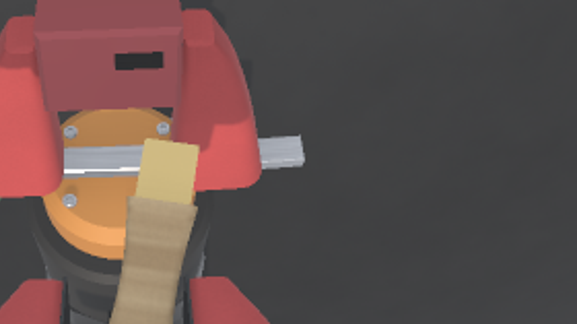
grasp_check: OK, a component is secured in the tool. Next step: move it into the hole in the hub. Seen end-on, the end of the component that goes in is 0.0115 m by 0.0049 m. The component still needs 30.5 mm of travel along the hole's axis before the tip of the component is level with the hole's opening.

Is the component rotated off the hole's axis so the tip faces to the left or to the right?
Right
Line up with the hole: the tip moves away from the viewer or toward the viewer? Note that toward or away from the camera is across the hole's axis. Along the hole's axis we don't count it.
Away
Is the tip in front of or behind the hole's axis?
In front
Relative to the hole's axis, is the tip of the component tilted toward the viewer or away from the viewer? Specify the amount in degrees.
Toward, 29 degrees
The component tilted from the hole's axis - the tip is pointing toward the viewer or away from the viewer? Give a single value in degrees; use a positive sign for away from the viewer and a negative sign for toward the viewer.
-29
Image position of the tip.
(172, 144)
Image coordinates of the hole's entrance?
(139, 61)
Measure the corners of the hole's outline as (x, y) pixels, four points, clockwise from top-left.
(114, 53), (164, 51), (163, 68), (115, 70)
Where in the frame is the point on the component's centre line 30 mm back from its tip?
(148, 284)
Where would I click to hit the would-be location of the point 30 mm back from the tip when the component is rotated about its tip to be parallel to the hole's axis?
(183, 264)
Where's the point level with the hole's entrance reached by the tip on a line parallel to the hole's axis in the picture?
(162, 50)
